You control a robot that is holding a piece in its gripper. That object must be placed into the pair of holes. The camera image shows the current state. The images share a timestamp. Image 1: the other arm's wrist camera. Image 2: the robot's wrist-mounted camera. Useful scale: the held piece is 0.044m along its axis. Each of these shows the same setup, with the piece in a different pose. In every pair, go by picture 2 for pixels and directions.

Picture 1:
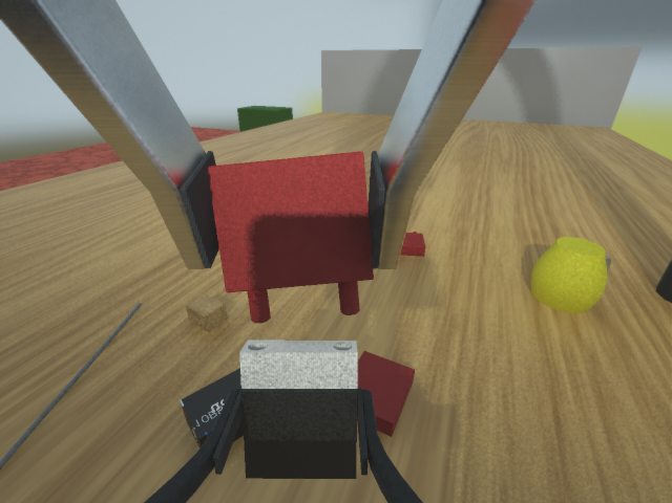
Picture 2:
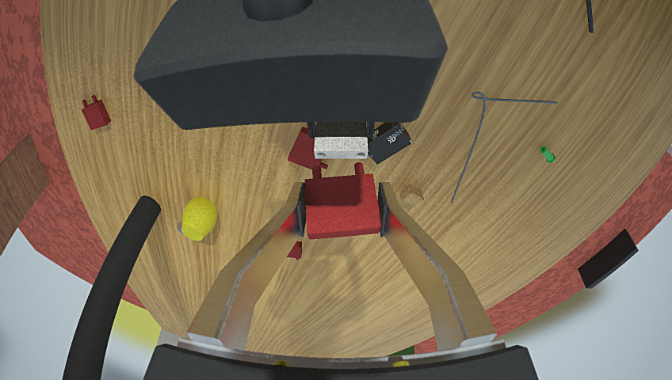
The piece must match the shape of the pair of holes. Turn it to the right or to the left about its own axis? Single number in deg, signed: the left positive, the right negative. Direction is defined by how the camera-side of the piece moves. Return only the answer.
0

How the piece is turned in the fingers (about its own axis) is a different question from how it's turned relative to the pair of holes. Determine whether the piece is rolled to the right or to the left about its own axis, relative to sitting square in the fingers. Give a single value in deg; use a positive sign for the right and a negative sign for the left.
0

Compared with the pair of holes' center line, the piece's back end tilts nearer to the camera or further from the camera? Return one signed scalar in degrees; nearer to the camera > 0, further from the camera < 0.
0

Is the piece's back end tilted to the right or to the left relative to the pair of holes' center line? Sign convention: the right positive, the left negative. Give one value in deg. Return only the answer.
5
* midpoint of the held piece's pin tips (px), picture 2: (337, 165)
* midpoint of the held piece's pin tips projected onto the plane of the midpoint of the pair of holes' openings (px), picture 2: (337, 151)
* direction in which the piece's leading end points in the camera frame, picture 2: [-0.09, -0.88, 0.46]

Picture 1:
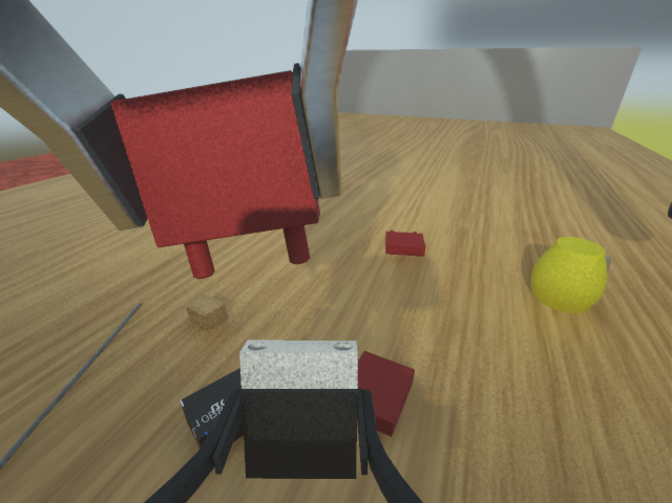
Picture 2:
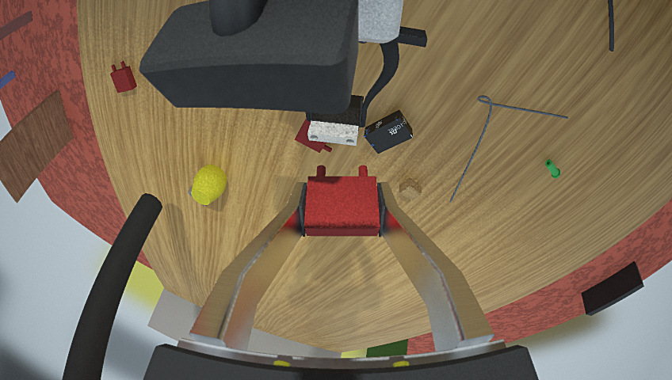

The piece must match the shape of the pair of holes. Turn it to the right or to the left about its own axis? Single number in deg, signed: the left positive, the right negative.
0

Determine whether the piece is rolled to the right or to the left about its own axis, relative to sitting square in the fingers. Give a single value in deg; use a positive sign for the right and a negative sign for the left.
0

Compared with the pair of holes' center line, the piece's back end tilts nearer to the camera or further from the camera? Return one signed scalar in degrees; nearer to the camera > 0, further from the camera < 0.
8

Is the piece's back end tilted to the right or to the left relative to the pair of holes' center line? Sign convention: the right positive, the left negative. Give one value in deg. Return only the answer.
8
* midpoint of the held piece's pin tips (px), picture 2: (342, 167)
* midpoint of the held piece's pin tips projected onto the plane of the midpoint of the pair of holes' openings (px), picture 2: (348, 133)
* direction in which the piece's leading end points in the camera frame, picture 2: [0.01, -0.85, 0.53]

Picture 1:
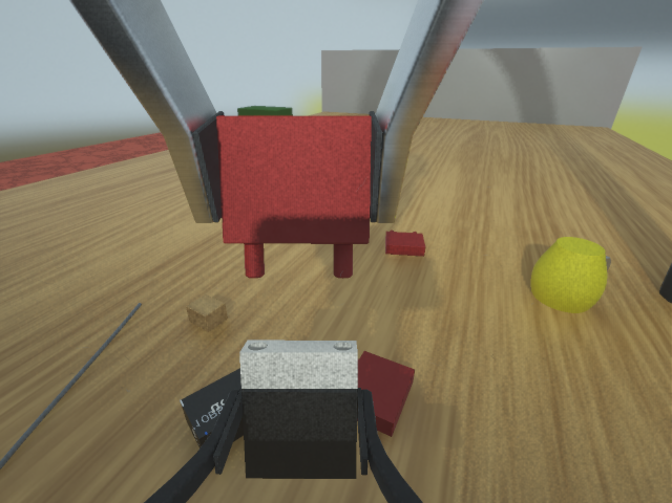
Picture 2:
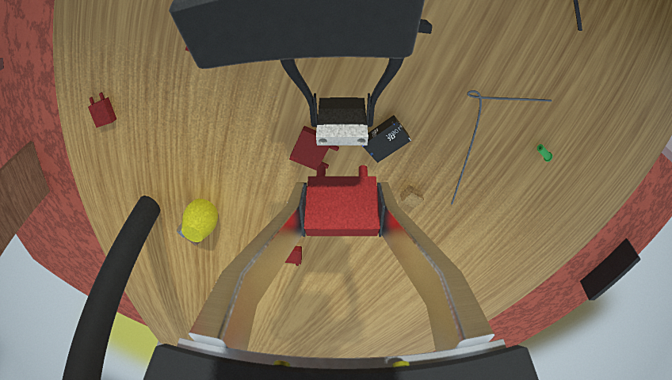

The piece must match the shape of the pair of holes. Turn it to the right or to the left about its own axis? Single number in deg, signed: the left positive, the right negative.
0

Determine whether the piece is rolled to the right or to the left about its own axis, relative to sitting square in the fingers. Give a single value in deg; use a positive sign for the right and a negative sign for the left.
0

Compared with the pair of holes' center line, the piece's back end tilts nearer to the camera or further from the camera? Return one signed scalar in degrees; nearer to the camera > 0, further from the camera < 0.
0

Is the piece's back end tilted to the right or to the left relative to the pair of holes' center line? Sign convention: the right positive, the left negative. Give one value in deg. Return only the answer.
0
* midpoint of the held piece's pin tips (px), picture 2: (342, 167)
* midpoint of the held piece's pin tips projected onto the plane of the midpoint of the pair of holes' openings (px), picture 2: (342, 141)
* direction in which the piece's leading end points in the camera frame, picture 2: [0.01, -0.85, 0.53]

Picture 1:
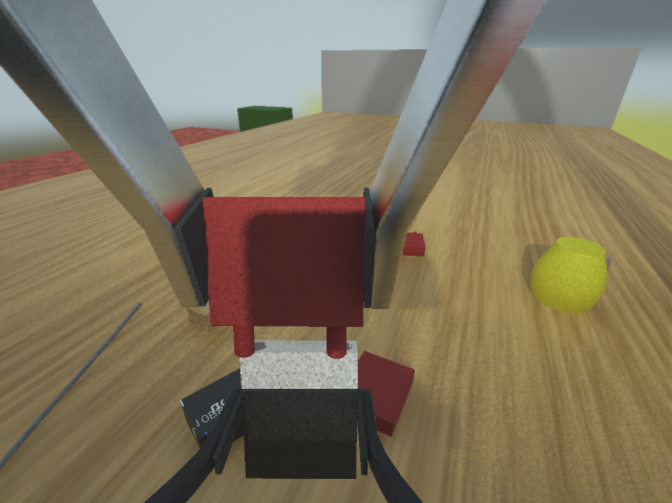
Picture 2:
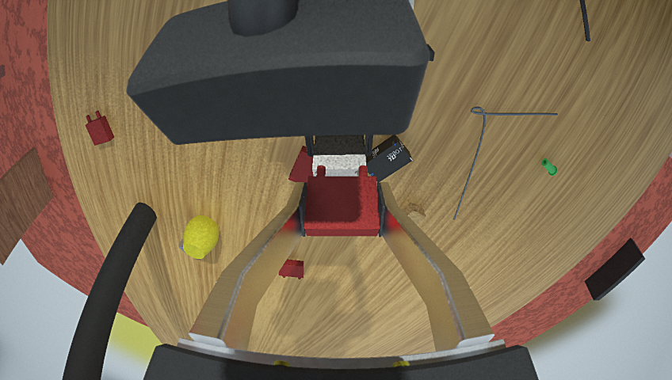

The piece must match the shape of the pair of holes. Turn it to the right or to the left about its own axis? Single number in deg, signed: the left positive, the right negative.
1

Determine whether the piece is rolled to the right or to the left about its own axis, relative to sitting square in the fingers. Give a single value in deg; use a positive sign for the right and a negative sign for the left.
0

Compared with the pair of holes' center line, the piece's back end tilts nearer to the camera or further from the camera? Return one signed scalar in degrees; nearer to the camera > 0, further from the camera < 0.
0

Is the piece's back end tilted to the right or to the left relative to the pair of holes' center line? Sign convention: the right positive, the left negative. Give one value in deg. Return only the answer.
0
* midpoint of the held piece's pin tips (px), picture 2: (342, 167)
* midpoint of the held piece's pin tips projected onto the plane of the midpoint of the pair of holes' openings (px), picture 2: (342, 165)
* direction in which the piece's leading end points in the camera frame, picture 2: [0.01, -0.85, 0.53]

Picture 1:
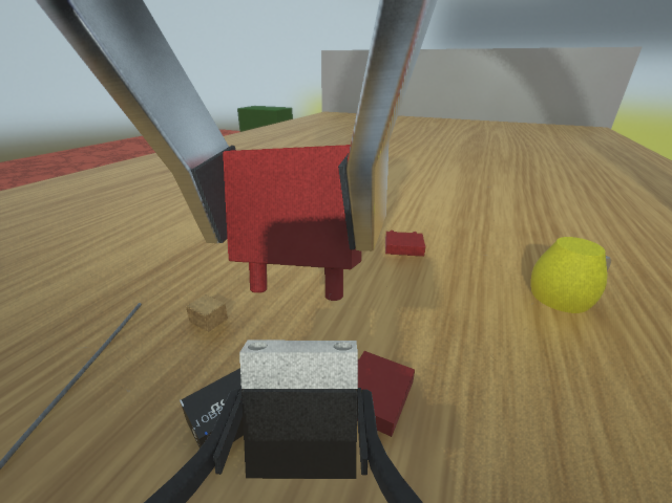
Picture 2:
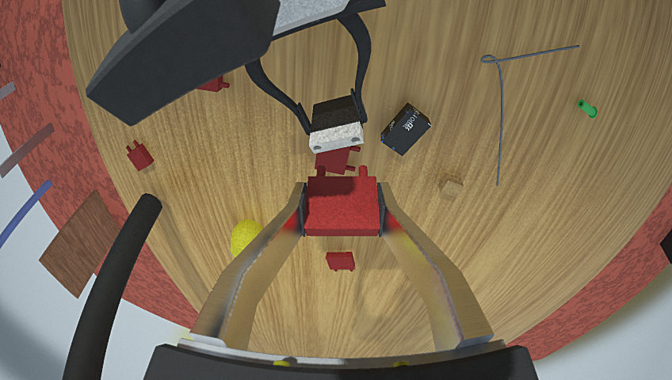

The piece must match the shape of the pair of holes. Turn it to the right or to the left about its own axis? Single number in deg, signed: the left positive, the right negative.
18

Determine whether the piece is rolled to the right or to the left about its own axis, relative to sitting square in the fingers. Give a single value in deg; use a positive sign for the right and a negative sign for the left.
0

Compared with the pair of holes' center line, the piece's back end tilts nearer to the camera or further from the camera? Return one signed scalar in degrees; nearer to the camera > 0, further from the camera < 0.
0

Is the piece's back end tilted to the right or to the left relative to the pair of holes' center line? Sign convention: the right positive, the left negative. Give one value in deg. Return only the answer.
0
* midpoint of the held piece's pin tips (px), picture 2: (342, 167)
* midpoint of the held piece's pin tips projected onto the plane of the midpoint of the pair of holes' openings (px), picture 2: (342, 149)
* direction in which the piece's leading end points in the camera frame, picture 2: [0.01, -0.85, 0.53]
